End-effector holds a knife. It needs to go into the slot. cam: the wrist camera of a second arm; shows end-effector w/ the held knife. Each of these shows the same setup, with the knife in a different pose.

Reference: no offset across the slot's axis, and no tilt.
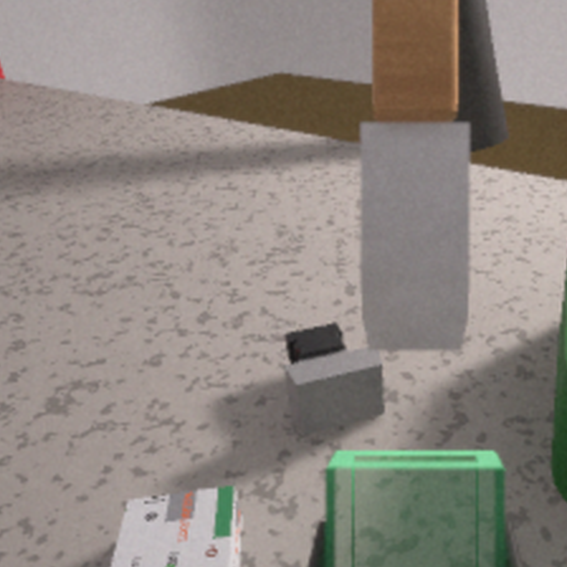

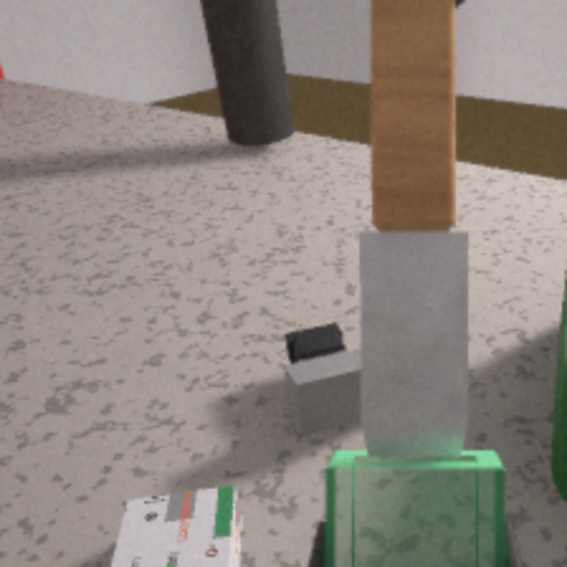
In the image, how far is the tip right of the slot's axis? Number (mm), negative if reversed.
-0.2
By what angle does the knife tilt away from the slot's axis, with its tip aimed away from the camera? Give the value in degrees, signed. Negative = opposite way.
0
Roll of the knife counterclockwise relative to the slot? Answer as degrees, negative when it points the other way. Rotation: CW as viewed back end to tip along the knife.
0
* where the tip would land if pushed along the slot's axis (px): [414, 459]
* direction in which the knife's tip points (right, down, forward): [0.00, 1.00, 0.02]
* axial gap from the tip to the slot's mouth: 0.5 mm

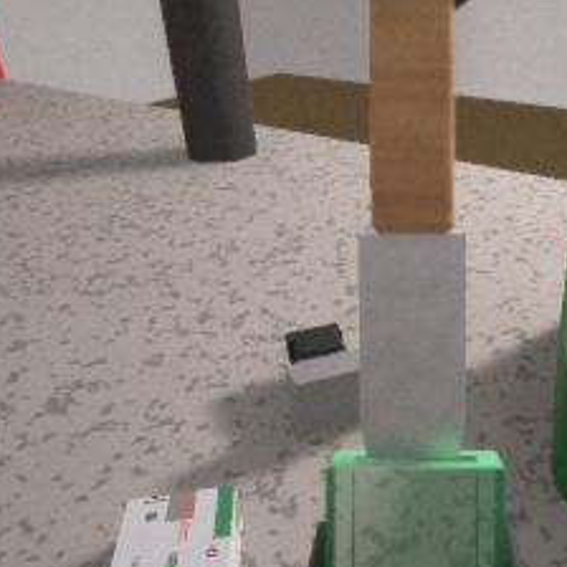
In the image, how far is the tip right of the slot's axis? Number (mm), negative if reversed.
-0.6
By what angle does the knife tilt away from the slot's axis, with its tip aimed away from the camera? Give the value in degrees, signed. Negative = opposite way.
0
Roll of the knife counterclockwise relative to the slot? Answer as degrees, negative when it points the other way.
0
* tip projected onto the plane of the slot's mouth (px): [412, 458]
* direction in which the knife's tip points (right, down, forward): [0.00, 1.00, 0.02]
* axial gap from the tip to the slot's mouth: 0.2 mm

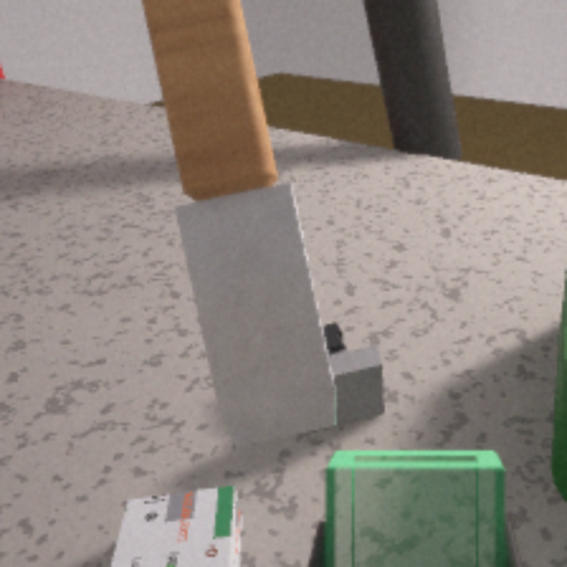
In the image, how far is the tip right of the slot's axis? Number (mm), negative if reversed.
-27.4
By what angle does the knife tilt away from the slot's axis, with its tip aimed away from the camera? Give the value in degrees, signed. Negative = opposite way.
-1
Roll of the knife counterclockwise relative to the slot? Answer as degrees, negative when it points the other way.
0
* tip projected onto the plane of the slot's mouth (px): [285, 473]
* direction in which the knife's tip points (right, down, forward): [0.21, 0.98, 0.02]
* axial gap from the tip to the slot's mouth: 7.7 mm

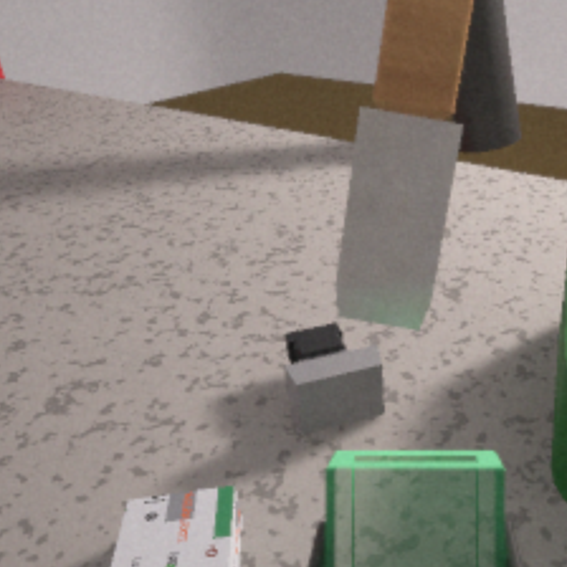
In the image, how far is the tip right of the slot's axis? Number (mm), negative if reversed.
-8.5
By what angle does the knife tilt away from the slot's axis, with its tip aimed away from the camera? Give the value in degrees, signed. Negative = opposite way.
+14
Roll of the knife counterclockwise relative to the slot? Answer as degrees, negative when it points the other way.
0
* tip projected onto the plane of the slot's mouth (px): [379, 442]
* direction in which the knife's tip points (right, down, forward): [-0.17, 0.95, 0.26]
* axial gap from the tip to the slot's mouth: 29.7 mm

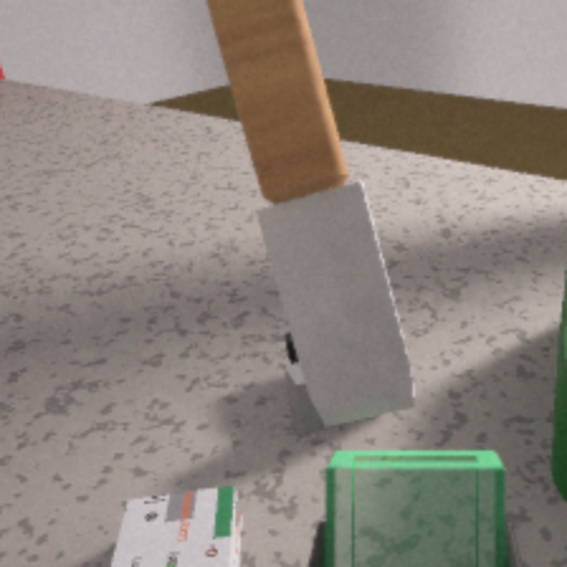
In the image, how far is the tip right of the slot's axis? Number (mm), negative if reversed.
-10.0
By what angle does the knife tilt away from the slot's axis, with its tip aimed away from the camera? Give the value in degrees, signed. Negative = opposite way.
+6
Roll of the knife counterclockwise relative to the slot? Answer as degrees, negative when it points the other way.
-7
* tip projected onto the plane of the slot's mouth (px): [370, 459]
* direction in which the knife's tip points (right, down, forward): [0.25, 0.96, 0.13]
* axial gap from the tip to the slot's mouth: 9.5 mm

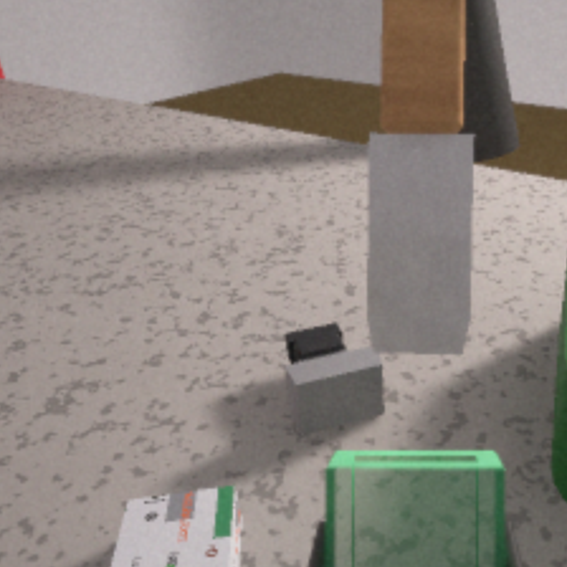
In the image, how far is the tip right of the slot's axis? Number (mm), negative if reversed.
+0.7
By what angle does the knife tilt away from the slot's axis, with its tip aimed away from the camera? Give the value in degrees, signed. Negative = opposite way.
+1
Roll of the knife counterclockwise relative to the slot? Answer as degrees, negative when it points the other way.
-1
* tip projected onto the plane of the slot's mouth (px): [418, 453]
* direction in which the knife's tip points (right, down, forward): [-0.01, 1.00, 0.05]
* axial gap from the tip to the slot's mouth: 23.1 mm

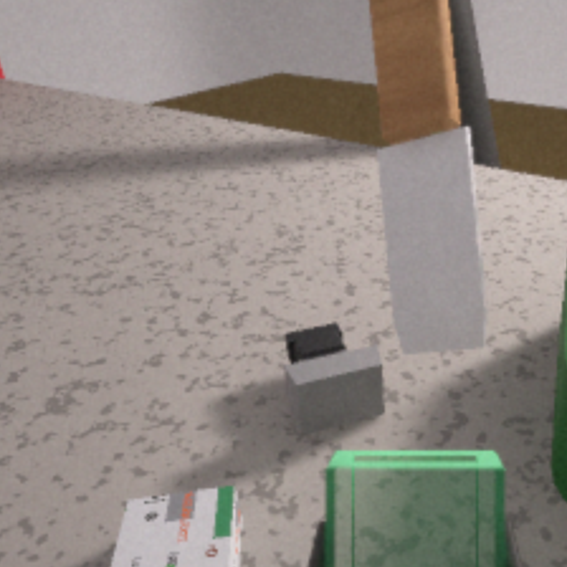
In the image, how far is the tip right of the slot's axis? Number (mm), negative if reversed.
+6.2
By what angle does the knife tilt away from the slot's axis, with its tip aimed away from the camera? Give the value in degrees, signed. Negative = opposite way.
-3
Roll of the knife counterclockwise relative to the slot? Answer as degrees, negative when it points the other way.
-28
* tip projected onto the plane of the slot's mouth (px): [442, 452]
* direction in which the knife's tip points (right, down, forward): [0.10, 0.99, -0.03]
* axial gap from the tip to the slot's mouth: 23.5 mm
